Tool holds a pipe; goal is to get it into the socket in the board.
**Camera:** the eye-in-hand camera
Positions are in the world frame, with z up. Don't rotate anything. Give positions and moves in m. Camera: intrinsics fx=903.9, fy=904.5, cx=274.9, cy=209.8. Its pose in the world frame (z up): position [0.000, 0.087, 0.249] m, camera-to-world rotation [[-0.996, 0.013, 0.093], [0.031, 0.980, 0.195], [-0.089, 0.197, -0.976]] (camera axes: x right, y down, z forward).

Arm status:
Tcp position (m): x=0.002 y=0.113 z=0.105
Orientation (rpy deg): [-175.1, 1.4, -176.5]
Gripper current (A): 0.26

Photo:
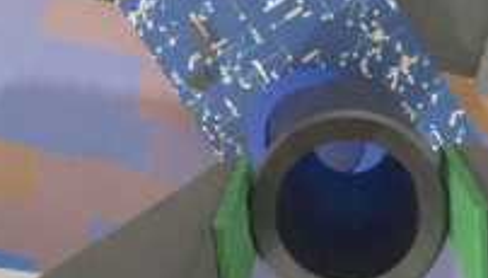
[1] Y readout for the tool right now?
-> 0.113 m

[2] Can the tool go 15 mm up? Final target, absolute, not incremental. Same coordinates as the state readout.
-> x=0.002 y=0.113 z=0.120
